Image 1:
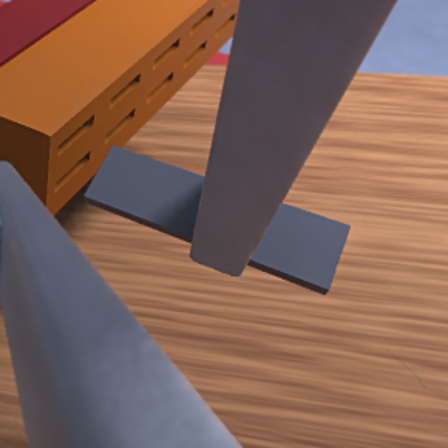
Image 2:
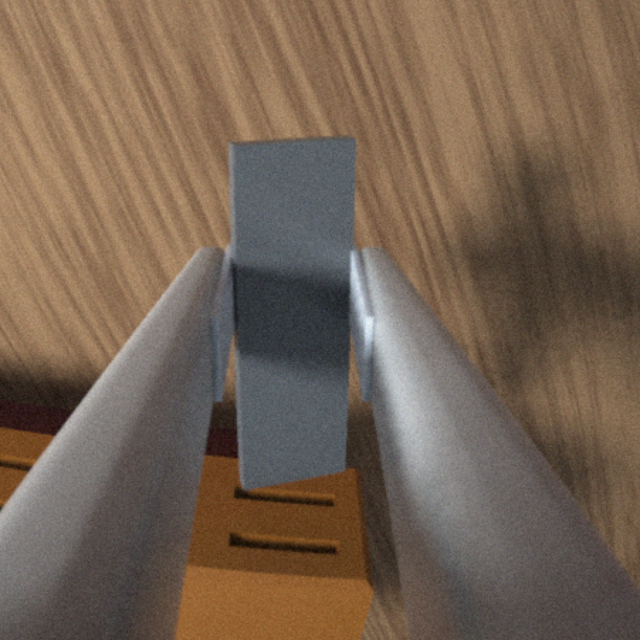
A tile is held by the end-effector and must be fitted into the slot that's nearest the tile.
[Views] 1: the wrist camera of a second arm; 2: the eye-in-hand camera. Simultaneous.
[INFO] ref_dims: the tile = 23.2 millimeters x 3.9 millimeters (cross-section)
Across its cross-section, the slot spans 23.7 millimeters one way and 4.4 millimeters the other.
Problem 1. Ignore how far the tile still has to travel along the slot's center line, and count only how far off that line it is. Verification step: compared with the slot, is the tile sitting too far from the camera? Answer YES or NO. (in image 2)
NO

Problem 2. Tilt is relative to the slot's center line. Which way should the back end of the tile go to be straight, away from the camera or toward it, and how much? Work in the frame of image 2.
Toward the camera, 2 degrees.

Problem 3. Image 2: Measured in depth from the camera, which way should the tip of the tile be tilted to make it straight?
Away from the camera

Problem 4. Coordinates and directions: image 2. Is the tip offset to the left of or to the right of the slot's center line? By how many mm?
1.1 mm right

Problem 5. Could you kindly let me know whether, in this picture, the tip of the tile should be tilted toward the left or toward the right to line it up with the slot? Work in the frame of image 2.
The tip should be tilted toward the left.

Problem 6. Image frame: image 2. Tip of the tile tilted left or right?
Right

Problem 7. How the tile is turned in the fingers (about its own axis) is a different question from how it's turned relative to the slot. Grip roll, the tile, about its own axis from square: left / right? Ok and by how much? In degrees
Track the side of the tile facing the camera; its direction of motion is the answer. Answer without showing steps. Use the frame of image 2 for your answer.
18° right

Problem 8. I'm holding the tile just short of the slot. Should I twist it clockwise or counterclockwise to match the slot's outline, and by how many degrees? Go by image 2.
Clockwise, 18 degrees.

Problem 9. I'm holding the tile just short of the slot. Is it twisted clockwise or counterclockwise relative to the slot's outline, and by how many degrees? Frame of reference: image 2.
Counterclockwise, 18 degrees.
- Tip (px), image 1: (97,173)
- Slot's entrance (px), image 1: (73,171)
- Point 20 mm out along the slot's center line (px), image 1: (124,192)
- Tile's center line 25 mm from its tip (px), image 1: (170,199)
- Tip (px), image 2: (292,476)
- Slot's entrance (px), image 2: (284,496)
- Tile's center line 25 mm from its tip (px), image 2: (292,379)
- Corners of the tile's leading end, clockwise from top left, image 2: (239,480), (338,462), (345,471), (244,491)
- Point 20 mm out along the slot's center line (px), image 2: (294,428)
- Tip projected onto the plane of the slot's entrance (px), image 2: (288,508)
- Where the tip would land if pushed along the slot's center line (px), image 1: (72,162)
